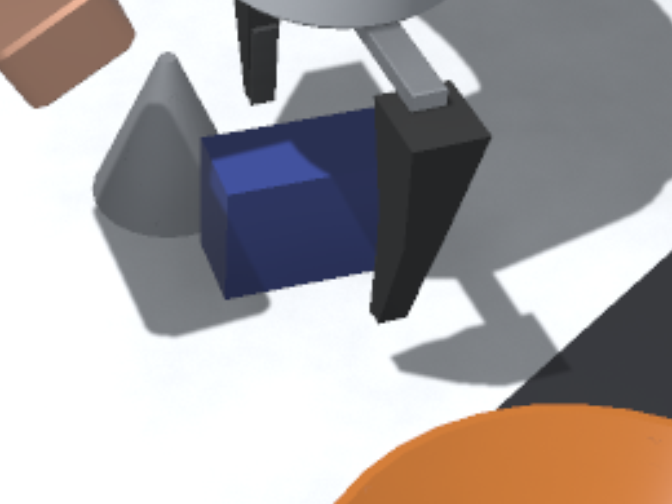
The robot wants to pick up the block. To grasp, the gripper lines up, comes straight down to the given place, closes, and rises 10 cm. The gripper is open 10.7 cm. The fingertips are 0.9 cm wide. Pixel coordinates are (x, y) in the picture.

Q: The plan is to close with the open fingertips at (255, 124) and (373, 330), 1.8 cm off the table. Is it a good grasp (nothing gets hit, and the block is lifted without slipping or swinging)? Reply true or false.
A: true
